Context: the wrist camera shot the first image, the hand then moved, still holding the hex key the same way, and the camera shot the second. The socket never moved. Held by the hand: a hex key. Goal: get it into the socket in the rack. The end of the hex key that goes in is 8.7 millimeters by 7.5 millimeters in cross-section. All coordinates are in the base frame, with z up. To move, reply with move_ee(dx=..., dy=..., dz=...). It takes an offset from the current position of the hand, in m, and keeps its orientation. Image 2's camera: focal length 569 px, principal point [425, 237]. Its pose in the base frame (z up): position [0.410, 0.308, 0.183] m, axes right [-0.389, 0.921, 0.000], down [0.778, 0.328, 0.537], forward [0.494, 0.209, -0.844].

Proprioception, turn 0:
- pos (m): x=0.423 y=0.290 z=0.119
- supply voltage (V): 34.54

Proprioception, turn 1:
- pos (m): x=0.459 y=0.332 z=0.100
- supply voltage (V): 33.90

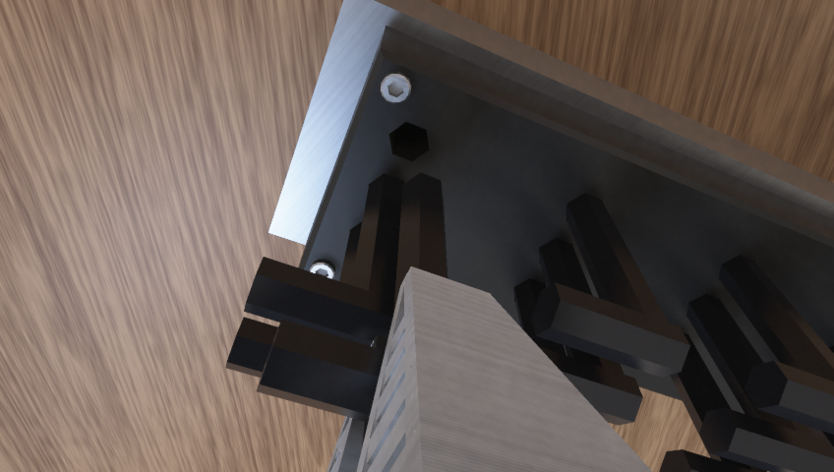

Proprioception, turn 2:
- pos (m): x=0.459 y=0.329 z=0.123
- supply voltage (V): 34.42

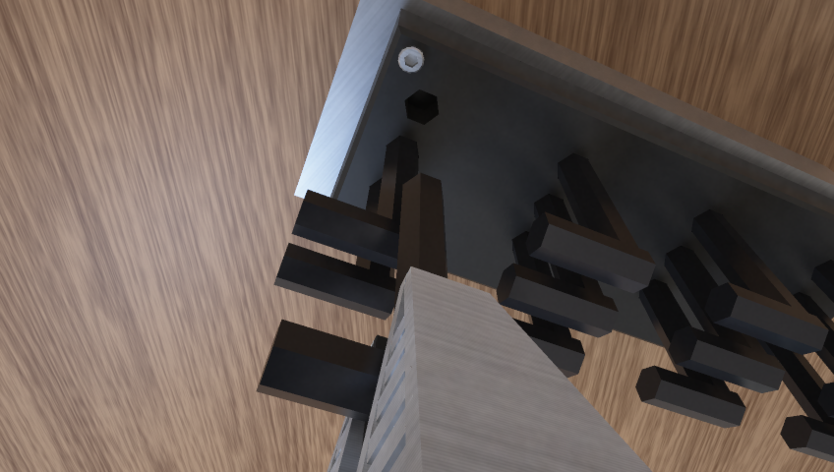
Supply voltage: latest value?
34.42 V

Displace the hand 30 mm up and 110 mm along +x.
move_ee(dx=0.110, dy=0.000, dz=0.030)
